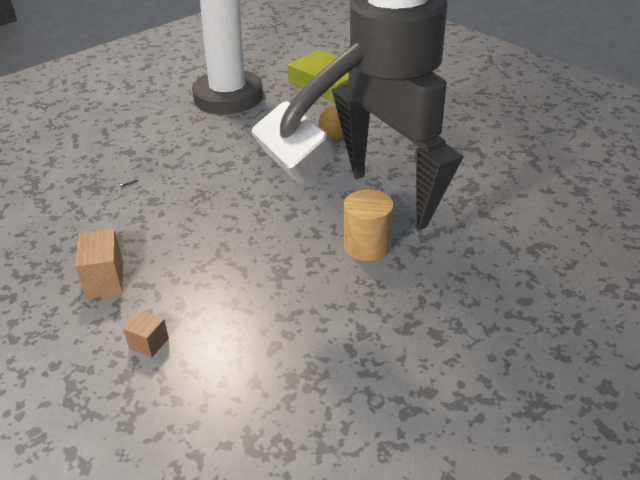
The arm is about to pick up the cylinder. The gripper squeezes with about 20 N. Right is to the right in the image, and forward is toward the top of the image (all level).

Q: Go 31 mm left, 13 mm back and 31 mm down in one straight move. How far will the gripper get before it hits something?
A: All the way
